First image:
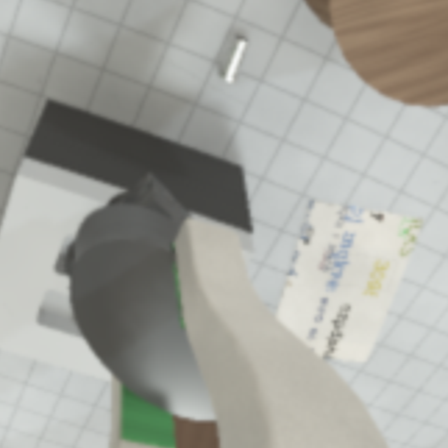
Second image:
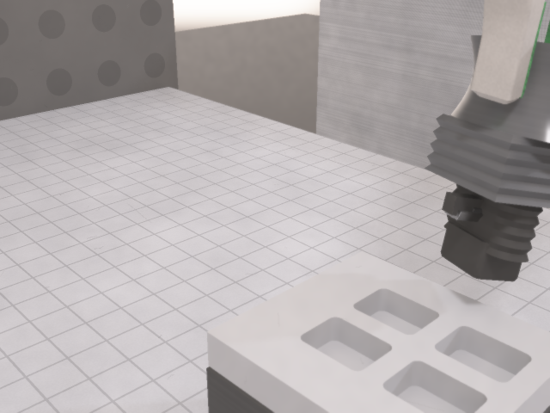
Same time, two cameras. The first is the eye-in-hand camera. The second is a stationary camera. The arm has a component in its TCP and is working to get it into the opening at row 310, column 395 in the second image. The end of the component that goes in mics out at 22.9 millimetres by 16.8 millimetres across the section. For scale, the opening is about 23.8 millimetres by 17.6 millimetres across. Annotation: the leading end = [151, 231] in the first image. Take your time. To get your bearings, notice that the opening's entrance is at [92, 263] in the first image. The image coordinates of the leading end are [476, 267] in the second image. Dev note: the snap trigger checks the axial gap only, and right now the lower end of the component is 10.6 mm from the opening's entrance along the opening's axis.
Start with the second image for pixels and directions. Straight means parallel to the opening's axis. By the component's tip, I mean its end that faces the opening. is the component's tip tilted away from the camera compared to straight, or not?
no

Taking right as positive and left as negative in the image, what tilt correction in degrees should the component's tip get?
7°

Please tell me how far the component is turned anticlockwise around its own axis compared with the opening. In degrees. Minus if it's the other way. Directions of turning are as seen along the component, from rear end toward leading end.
-28

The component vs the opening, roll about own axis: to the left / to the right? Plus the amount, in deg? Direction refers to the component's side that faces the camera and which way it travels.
28° left

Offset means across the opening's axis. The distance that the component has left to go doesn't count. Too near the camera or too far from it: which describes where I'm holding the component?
Too far from it.

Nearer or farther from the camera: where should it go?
nearer

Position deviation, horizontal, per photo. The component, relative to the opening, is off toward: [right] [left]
Right

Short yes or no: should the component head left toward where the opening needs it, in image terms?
Yes

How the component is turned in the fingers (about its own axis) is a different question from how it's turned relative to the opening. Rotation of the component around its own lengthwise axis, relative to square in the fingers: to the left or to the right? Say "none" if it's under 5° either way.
left
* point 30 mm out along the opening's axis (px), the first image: [82, 318]
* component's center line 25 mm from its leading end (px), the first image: [156, 259]
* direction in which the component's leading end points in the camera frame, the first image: [-0.01, -0.38, 0.93]
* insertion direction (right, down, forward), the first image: [0.07, -0.58, 0.81]
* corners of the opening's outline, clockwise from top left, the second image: [350, 306], [383, 286], [442, 314], [410, 337]
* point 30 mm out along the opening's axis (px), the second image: [403, 227]
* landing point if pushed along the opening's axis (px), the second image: [473, 295]
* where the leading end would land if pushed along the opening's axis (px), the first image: [152, 213]

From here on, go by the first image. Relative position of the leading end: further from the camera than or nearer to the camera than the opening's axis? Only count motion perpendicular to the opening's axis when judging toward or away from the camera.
nearer

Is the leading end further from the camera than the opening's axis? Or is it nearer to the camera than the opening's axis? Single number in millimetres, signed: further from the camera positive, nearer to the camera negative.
-22.6

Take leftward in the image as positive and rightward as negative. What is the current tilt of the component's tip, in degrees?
3°
